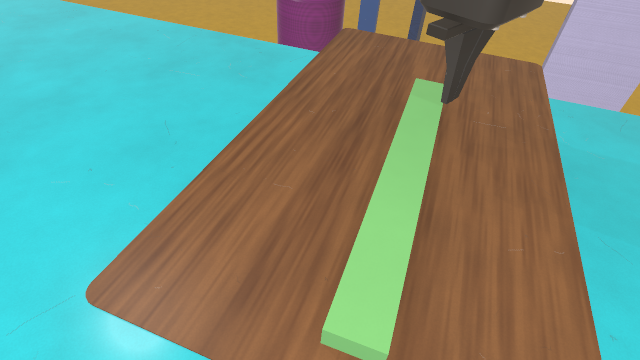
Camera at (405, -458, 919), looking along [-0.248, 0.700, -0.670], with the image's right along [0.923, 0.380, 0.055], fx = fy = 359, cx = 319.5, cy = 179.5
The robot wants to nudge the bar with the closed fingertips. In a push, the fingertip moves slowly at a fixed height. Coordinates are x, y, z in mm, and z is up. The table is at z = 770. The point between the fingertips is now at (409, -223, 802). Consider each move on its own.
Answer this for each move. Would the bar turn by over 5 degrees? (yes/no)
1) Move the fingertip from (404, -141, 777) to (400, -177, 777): no
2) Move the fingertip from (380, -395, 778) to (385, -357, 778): no
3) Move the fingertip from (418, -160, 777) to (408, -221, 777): no
